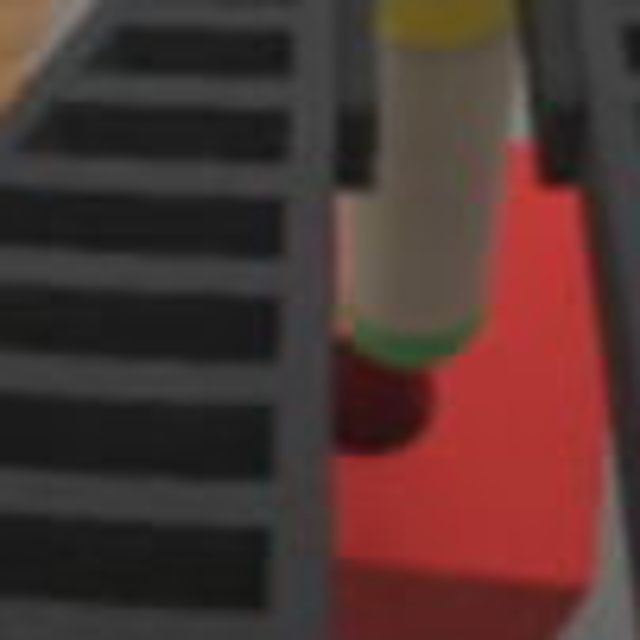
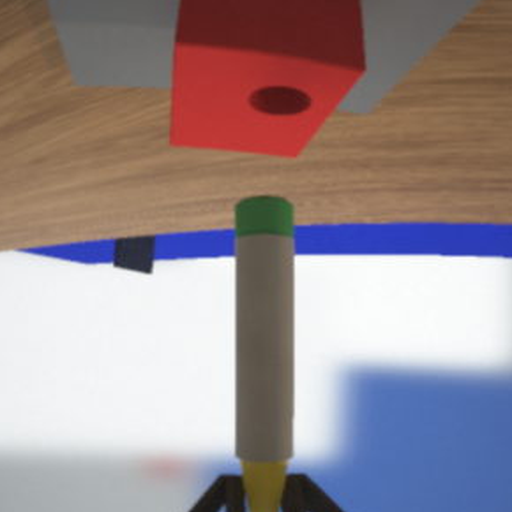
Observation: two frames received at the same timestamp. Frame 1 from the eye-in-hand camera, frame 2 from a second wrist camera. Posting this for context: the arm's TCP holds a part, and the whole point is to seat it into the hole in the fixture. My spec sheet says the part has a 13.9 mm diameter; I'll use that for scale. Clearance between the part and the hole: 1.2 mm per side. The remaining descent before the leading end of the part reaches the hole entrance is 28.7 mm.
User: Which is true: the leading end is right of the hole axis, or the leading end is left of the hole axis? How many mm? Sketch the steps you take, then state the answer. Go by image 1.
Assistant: Leading end at (412, 310), hole at (365, 394)
Gap along the axis ≈ 28.7 mm
Pushed straight in, it lands at (393, 407)
Its miss has a component of 29.3 px right
Scale that way ≈ 8.89 px/mm
Offset = 29.3 / 8.89 = 3.3 mm
So: 3.3 mm right
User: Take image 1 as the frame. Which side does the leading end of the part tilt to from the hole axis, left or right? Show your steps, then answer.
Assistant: Leading end at (412, 310)
50 mm back along its center line: (429, 50)
If it were straight, that would be at (461, 50)
The difference has a component of 31.3 px left
At about 13.13 px/mm, that's 31.3 / 13.13 = 2.4 mm
Its back end leans asin(2.4 / 50) = 3° that way, so its leading end points right
So: Right
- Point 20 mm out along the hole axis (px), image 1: (376, 328)
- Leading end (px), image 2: (264, 202)
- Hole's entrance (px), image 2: (279, 101)
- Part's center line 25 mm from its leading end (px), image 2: (264, 307)
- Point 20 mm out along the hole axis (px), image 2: (277, 172)
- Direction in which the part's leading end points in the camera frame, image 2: [0.00, -1.00, -0.01]
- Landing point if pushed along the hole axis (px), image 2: (268, 97)
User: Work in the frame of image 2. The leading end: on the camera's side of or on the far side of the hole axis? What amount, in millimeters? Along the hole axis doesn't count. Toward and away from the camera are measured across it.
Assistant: 1.9 mm to the camera's side
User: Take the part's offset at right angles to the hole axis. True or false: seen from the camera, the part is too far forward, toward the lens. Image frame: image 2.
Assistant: True
